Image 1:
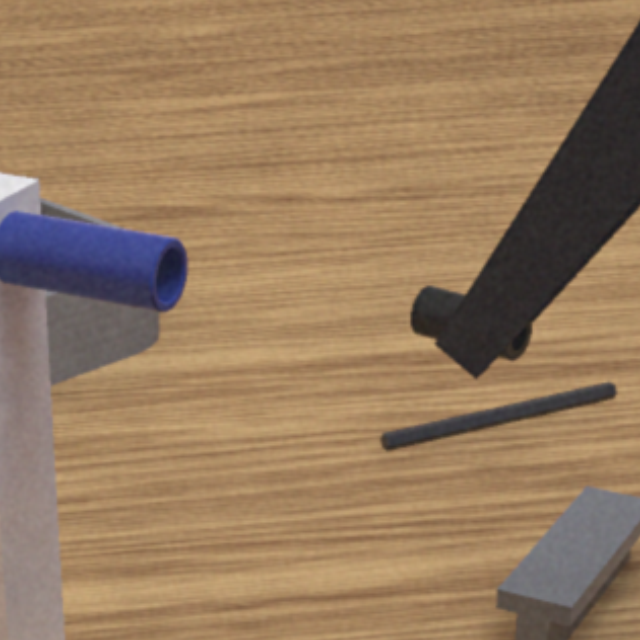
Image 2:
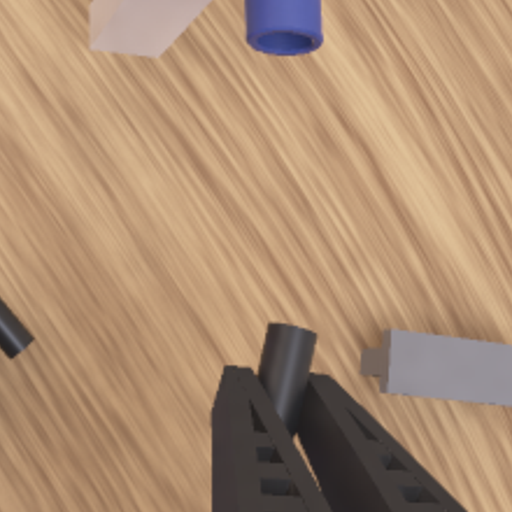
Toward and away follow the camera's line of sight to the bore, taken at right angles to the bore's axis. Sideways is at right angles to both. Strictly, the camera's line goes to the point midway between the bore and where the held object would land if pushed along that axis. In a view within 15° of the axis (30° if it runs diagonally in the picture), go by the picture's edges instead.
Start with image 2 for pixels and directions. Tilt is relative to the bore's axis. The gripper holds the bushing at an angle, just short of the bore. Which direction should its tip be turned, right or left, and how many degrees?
Left, 9 degrees
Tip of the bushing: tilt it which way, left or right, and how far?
9° to the left
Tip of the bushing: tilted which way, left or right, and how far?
9° to the right
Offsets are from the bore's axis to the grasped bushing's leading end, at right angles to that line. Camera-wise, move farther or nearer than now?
Farther
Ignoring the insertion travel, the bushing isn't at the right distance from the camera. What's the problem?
It's too close to the camera.
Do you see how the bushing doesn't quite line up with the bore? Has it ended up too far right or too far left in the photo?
It's ended up too far right.
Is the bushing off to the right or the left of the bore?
It's off to the right.
